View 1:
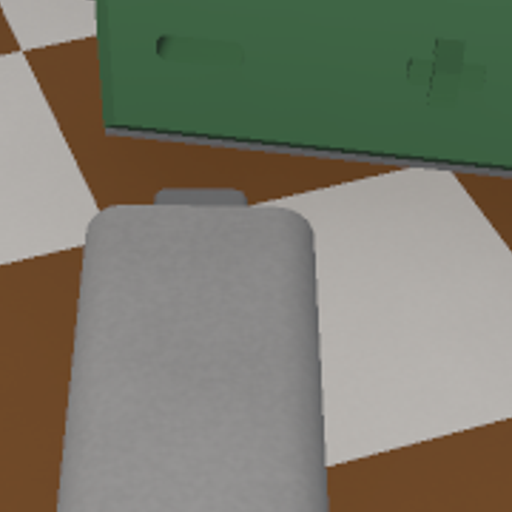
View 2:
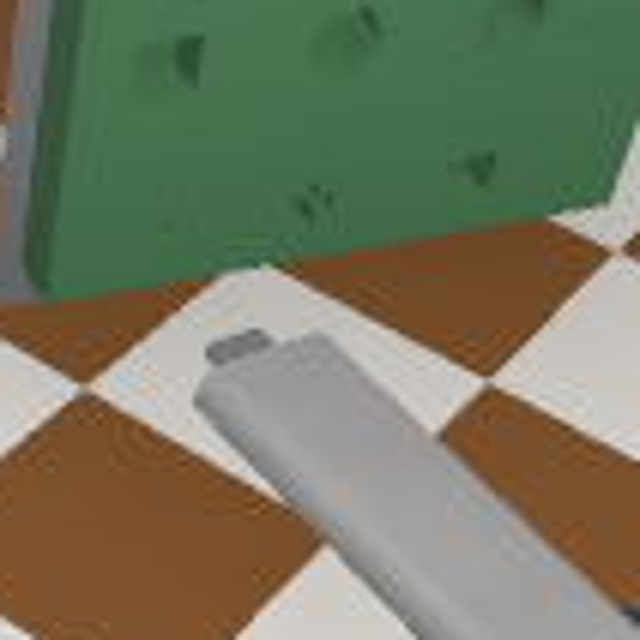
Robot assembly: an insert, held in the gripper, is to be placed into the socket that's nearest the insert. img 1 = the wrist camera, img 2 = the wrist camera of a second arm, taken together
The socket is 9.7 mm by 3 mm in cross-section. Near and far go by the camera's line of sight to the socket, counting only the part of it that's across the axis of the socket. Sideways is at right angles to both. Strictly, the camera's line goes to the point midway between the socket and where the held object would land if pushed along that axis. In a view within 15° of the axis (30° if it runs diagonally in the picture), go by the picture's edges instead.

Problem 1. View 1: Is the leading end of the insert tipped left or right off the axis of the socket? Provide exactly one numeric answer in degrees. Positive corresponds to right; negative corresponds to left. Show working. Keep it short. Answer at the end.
Leading end at [200, 199]
30 mm back along its center line: [194, 413]
If it were straight, that would be at [128, 411]
The difference has a component of 63.0 px right
At about 11.55 px/mm, that's 63.0 / 11.55 = 5.5 mm
Its tail end leans asin(5.5 / 30) = 11° that way, so its leading end points left
Final answer: -11
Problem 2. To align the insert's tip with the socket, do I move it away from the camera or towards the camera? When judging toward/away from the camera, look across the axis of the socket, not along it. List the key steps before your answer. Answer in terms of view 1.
View 1: leading end at [200, 199], socket at [200, 51]
View 2: leading end at [232, 342], socket at [139, 235]
Let g be the gap along the axis, d the offset away from view 1's camera, and s the offset to the right in view 1
s ≈ 5.2 mm
In view 1 it looks 12.6 mm out along the axis: 0.55 g + 0.83 d - 0.02 s = 12.6
In view 2 it looks 2.6 mm across the axis (right is positive): -0.76 d + 0.65 s = 2.6
Solving: g = 21.5 mm, d = 1.0 mm
Final answer: towards
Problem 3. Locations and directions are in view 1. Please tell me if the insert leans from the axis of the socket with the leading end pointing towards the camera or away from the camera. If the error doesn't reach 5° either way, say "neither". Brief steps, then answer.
If it were straight, the insert would be seen about 39° from end-on
It's seen about 36° from end-on
Its tail end leans 39 - 36 = 3° towards the camera, so its leading end points away from the camera
Final answer: neither
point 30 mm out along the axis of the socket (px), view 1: [133, 226]
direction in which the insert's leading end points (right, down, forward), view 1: [0.04, -0.79, 0.61]
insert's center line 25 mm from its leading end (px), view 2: [349, 458]
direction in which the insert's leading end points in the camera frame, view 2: [-0.51, -0.60, 0.61]
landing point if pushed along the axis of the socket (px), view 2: [167, 244]
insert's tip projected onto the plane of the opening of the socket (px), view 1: [242, 77]
